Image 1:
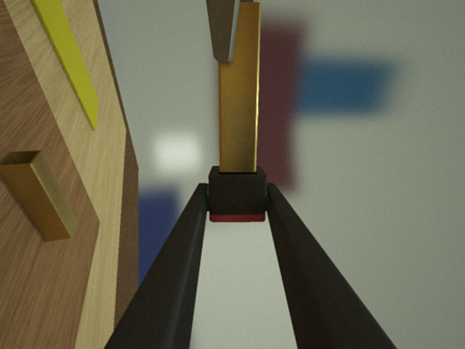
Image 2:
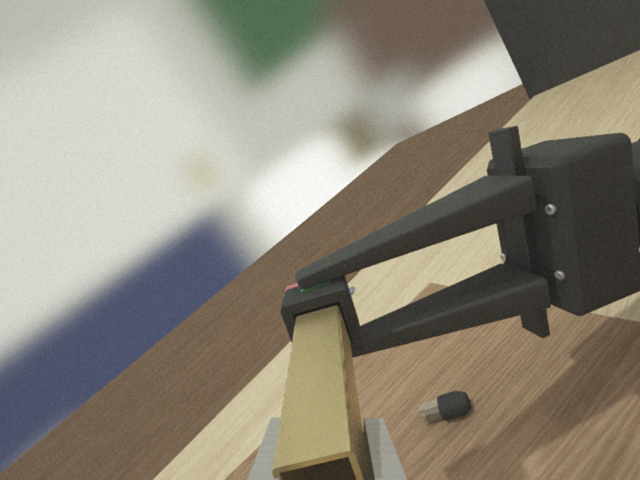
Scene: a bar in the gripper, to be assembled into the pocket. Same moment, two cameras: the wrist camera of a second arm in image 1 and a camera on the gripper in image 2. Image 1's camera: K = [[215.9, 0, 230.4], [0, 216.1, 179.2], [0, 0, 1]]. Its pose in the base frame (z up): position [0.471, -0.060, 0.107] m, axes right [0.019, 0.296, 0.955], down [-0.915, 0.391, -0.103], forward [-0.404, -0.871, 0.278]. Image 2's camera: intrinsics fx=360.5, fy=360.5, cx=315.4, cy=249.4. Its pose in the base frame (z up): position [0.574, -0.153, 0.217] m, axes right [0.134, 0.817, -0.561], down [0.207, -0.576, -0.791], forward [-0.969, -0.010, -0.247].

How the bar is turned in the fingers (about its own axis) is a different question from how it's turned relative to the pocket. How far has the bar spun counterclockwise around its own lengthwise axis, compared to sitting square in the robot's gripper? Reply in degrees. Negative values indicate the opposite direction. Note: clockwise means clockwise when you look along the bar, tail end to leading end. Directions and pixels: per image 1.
17
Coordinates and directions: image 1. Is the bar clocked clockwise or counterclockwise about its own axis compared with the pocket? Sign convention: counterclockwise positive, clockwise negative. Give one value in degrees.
0
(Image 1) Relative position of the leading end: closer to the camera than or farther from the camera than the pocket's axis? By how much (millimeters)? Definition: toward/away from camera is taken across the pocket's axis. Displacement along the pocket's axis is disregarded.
0 mm
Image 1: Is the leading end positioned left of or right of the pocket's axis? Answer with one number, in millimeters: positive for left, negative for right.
0
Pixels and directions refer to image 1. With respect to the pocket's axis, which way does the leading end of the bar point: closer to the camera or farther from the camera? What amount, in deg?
0 degrees
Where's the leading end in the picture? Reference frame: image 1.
[237, 168]
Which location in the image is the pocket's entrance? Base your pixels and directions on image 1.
[236, 170]
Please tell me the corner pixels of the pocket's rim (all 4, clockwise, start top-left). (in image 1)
[219, 166], [253, 166], [257, 174], [217, 174]
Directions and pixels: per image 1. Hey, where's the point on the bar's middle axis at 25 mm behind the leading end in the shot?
[237, 124]
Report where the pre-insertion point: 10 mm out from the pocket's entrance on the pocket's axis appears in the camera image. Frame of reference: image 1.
[237, 153]
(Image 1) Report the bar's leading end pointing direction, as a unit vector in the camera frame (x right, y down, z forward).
[0.00, 0.97, 0.25]
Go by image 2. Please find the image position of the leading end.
[323, 330]
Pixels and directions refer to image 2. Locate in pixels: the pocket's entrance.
[322, 329]
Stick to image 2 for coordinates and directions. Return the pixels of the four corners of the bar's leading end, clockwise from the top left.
[294, 317], [338, 304], [350, 343], [308, 355]
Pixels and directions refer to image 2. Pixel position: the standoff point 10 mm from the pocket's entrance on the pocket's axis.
[322, 340]
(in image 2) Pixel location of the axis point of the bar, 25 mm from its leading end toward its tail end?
[323, 362]
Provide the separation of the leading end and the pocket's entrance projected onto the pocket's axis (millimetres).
1
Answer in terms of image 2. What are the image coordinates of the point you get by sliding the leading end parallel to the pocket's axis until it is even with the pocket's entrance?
[323, 329]
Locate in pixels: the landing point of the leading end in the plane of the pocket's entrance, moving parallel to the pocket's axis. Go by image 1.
[237, 170]
